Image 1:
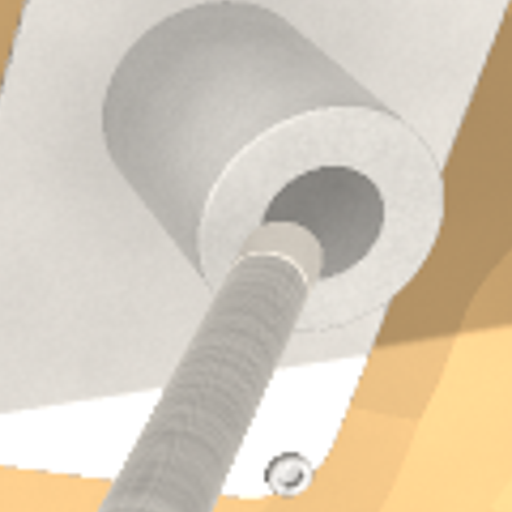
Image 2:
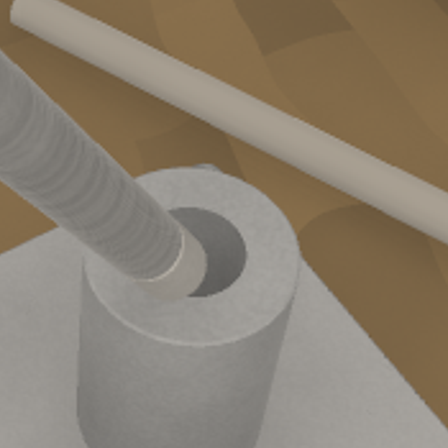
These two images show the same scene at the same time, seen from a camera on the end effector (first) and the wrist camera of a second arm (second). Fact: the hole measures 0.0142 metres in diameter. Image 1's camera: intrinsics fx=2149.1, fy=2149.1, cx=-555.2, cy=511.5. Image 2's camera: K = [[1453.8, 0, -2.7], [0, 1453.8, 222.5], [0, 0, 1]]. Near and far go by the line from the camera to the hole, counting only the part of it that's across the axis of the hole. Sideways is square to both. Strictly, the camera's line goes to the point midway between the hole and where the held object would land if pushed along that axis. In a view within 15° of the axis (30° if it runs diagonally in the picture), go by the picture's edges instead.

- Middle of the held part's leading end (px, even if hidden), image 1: (282, 255)
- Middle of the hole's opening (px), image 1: (322, 224)
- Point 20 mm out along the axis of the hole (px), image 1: (387, 293)
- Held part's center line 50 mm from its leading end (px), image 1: (194, 433)
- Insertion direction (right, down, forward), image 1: [0.00, -0.49, 0.87]
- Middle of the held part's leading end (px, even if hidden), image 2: (173, 267)
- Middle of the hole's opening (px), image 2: (191, 251)
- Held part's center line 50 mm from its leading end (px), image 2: (23, 138)
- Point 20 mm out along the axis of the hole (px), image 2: (205, 154)
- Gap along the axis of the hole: 4.0 mm
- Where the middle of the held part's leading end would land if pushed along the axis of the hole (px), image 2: (171, 285)
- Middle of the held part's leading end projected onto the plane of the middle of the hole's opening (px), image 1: (270, 242)
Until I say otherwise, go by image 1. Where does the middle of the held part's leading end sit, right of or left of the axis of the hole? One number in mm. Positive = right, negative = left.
-5.5
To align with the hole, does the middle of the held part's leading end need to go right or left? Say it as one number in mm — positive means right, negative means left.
+5.5
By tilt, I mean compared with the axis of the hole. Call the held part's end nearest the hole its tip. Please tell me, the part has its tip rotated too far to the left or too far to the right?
Too far to the right.
